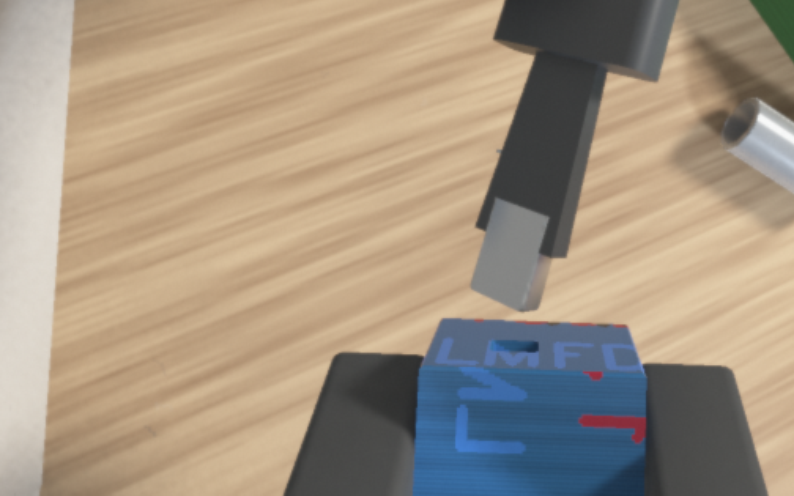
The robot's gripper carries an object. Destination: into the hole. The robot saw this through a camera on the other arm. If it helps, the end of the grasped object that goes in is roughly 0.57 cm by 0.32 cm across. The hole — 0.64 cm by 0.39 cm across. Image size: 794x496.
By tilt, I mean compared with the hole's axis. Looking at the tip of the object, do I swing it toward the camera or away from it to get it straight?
Away

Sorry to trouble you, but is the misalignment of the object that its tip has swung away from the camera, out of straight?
No

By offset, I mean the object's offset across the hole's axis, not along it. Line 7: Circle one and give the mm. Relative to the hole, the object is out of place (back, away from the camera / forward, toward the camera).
Forward, toward the camera, 33.1 mm

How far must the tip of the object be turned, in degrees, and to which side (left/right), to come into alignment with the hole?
14 degrees, right

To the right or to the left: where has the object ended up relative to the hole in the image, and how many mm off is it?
To the left, 1.3 mm

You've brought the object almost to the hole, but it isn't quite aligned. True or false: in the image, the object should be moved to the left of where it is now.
False

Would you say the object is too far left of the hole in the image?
Yes
